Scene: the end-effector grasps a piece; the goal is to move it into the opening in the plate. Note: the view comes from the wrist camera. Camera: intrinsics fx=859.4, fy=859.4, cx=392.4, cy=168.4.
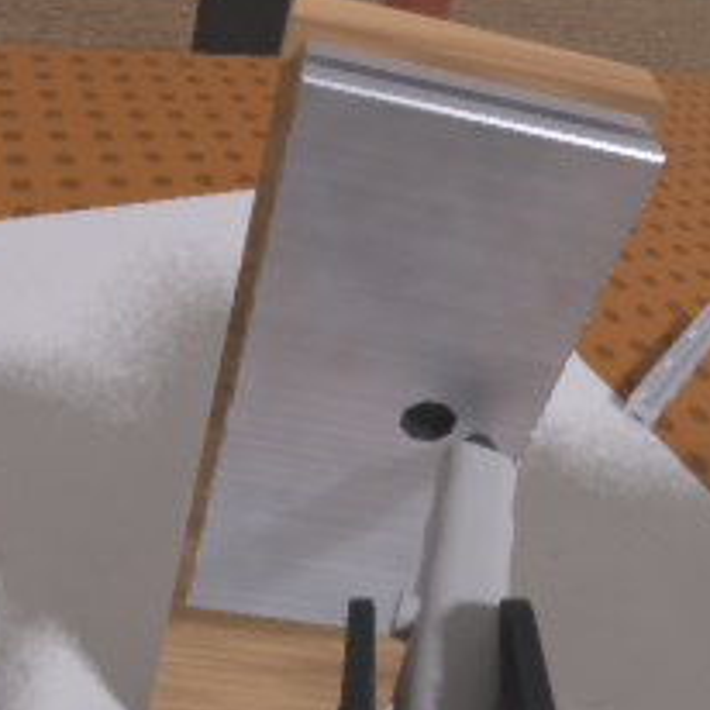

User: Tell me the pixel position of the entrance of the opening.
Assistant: (428, 421)
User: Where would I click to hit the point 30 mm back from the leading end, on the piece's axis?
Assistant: (453, 651)
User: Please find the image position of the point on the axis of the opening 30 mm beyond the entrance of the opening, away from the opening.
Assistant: (443, 669)
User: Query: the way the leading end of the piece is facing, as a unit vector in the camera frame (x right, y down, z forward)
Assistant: [0.17, -0.33, 0.93]
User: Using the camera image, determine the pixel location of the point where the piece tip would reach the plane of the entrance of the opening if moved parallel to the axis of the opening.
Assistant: (478, 433)
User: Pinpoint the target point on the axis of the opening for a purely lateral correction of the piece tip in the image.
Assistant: (429, 431)
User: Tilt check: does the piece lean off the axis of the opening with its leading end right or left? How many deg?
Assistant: Right, 9.3°
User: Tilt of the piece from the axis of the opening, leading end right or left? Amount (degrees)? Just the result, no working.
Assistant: Right, 9.3°
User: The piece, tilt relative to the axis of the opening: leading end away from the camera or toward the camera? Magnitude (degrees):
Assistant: Away, 12.4°
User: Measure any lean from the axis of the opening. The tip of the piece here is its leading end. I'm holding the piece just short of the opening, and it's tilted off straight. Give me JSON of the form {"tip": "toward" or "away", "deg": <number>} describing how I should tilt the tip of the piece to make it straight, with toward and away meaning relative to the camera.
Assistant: {"tip": "toward", "deg": 12.4}
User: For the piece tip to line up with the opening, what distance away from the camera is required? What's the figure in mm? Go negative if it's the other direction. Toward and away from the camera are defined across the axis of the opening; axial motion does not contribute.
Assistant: -3
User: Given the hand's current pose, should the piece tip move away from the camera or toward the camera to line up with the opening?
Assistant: Toward
